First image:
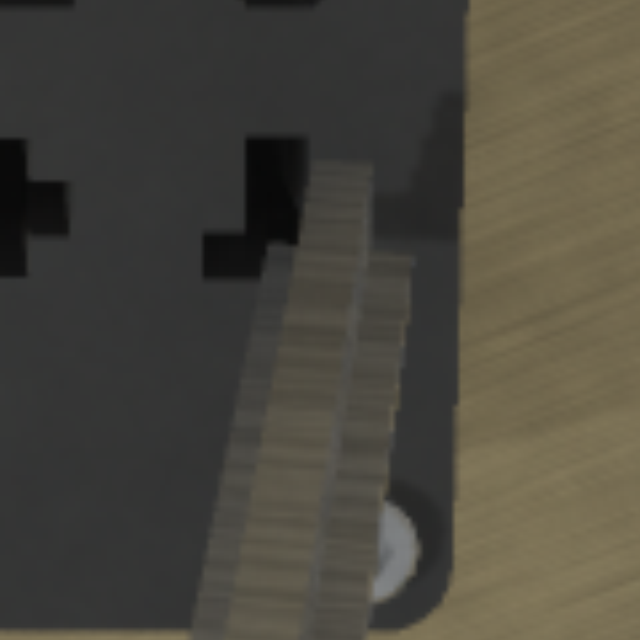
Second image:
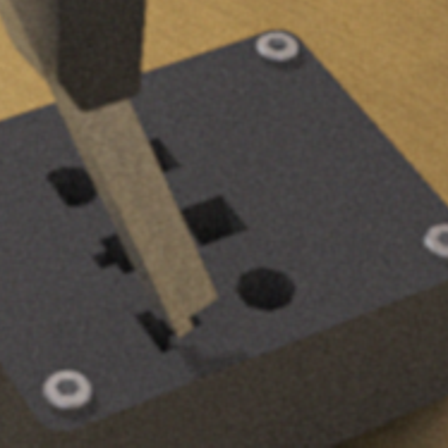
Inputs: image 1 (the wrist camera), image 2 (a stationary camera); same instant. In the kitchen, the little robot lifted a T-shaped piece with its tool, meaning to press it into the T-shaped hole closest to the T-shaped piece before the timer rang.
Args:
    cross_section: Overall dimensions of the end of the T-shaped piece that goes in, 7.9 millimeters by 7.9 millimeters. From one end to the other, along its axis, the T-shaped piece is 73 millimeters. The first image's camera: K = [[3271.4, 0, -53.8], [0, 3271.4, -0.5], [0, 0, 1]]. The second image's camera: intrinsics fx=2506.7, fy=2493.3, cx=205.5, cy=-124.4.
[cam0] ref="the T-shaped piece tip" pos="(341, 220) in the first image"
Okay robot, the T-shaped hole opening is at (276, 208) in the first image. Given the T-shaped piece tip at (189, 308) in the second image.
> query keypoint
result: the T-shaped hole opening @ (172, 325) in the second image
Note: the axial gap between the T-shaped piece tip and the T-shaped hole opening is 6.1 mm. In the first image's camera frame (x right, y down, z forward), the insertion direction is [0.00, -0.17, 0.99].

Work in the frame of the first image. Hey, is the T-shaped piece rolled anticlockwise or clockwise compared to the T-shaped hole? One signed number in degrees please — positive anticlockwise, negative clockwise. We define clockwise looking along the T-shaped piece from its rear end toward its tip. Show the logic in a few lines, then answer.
Across its tip, its midline runs from (269, 215) to (413, 226)
Matched to the T-shaped hole, that would run from (269, 215) to (413, 226)
So it's rolled about 0°
So: 0
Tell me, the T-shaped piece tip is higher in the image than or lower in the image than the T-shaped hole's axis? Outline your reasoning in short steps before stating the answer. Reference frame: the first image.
Tip at (341, 220), T-shaped hole at (276, 208)
Gap along the axis ≈ 6.1 mm
Pushed straight in, it lands at (328, 195)
Its miss has a component of 12.3 px toward the top of the picture
Scale that way ≈ 17.28 px/mm
Offset = 12.3 / 17.28 = 0.7 mm
So: higher
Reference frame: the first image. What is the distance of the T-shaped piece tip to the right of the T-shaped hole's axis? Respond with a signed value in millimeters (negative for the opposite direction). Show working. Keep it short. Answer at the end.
Tip at (341, 220), T-shaped hole at (276, 208)
Gap along the axis ≈ 6.1 mm
Pushed straight in, it lands at (328, 195)
Its miss has a component of 51.5 px to the right
Scale that way ≈ 17.72 px/mm
Offset = 51.5 / 17.72 = 2.9 mm
So: 2.9
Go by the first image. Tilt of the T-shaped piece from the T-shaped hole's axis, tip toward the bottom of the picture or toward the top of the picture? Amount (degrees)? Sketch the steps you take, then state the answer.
Tip at (341, 220)
30 mm back along its center line: (285, 557)
If it were straight, that would be at (419, 375)
The difference has a component of 196.3 px toward the bottom of the picture
At about 20.86 px/mm, that's 196.3 / 20.86 = 9.4 mm
Its rear end leans asin(9.4 / 30) = 18° that way, so its tip points toward the top of the picture
So: 18° up
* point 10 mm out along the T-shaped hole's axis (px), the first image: (295, 251)
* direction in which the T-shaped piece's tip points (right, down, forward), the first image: [0.19, -0.47, 0.86]
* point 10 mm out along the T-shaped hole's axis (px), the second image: (177, 276)
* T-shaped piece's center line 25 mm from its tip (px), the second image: (133, 186)
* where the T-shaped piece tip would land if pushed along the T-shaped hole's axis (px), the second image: (187, 337)
